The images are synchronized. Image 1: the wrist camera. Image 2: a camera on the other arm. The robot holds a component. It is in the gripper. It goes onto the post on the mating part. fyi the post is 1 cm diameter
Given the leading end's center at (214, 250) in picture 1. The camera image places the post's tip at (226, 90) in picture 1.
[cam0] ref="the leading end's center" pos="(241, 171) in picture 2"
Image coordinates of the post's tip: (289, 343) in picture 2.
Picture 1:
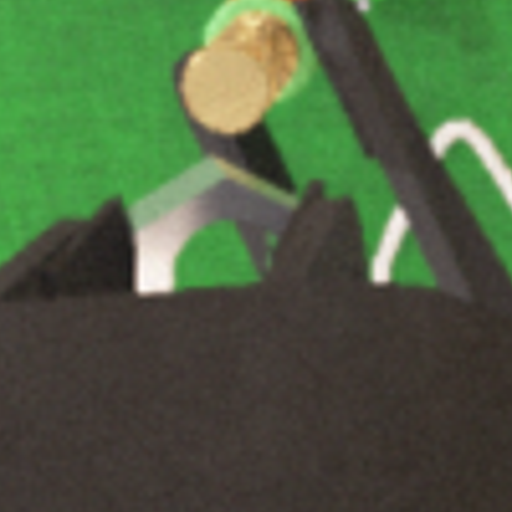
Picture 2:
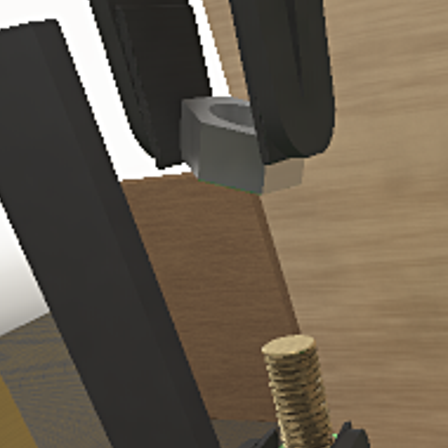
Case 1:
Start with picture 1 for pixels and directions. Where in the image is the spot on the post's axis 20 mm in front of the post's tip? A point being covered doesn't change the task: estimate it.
(186, 136)

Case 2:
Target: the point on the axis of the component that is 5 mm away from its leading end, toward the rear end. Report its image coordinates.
(223, 265)

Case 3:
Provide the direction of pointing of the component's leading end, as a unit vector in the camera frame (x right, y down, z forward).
[-0.35, -0.27, 0.90]

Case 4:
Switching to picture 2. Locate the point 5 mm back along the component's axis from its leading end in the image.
(243, 139)

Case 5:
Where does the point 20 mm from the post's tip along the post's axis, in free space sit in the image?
(266, 234)

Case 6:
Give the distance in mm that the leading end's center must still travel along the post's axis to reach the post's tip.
31.7 mm

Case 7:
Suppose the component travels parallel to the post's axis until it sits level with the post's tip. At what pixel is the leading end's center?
(282, 362)

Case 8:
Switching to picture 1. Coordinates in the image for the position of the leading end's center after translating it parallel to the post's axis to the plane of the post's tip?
(271, 160)

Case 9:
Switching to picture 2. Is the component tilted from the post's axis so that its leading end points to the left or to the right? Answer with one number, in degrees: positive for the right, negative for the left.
-17

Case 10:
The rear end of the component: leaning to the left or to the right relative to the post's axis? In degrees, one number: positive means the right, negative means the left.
17

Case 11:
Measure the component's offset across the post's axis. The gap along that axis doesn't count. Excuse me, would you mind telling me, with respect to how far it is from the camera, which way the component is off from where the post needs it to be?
Too near the camera

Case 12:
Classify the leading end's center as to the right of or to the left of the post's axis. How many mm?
1.8 mm left

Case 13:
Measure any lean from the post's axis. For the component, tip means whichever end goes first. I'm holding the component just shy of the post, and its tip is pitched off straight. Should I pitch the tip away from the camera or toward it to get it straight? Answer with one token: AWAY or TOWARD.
TOWARD
